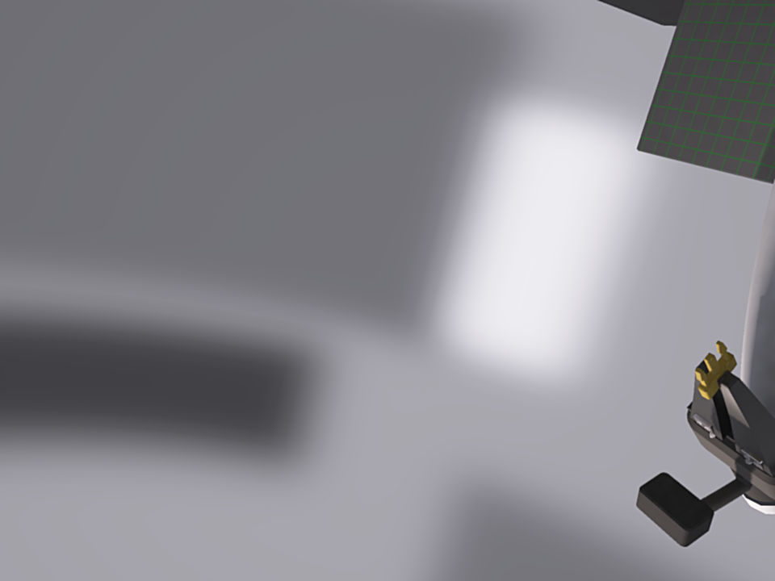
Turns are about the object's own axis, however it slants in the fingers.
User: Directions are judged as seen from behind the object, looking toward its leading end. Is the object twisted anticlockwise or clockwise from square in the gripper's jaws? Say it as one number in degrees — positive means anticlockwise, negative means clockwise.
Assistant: -5
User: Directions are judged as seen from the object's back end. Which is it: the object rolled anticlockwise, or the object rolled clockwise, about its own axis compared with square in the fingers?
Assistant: Clockwise
